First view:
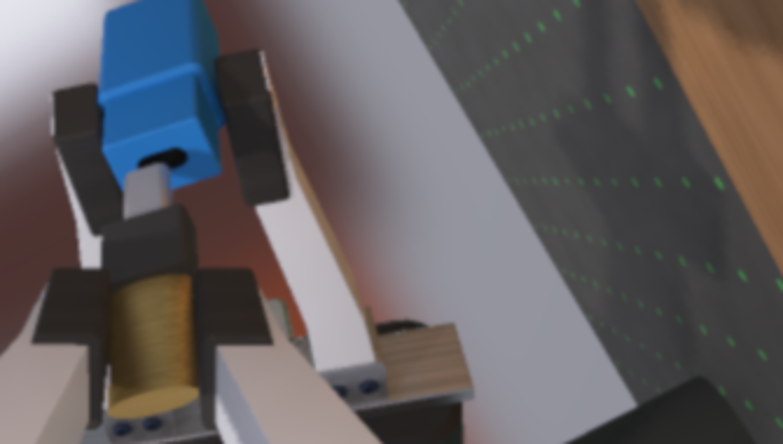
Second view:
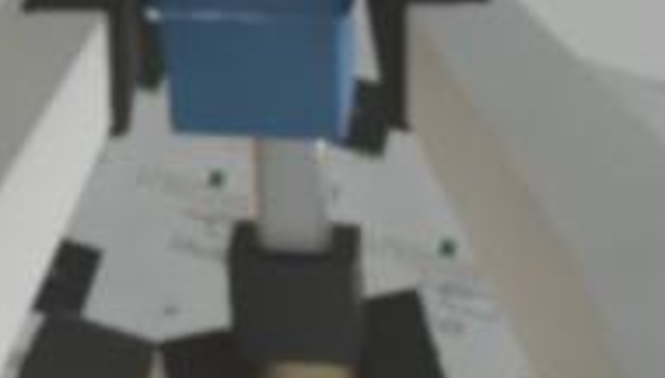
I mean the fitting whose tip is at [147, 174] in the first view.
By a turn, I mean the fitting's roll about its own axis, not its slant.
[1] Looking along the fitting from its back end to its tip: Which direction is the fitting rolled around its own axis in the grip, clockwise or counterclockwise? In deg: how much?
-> Counterclockwise, 21 deg
